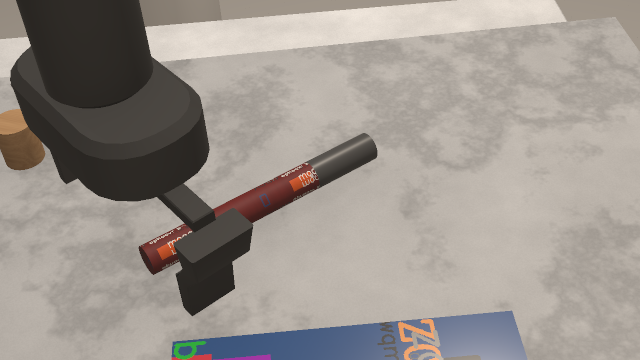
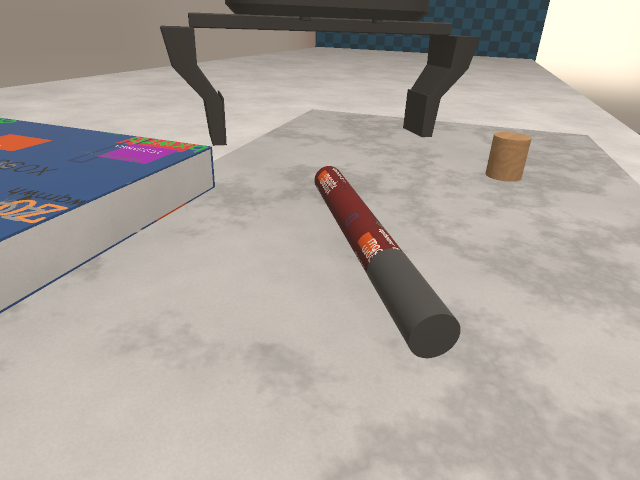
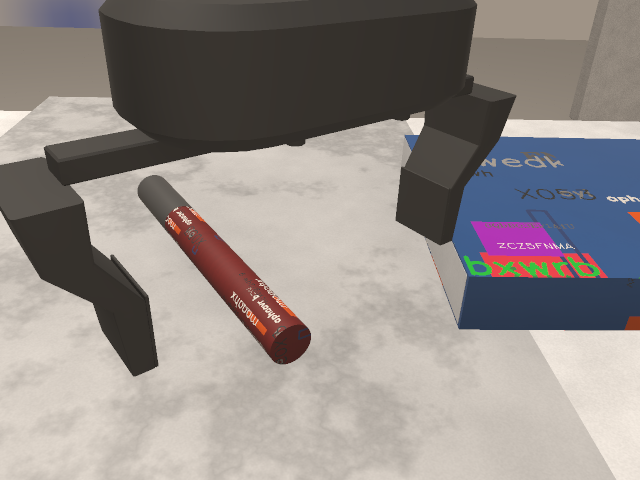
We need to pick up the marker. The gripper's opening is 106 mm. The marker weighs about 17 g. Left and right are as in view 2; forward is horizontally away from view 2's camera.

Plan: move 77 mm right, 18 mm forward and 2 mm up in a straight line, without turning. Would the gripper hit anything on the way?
No
